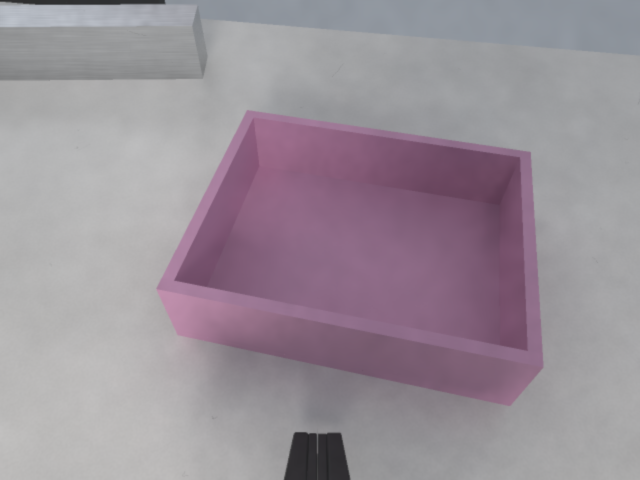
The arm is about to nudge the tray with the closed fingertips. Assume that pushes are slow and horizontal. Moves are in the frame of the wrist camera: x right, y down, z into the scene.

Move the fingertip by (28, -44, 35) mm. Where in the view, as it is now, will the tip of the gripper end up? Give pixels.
(397, 281)

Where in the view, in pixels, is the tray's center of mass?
(361, 247)

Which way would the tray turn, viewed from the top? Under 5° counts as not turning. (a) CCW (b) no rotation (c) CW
a

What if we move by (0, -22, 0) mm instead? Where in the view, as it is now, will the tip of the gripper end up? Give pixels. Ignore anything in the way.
(317, 367)

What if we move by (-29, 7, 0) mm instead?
(214, 472)

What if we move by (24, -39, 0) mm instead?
(403, 306)

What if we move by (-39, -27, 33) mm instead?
(204, 329)
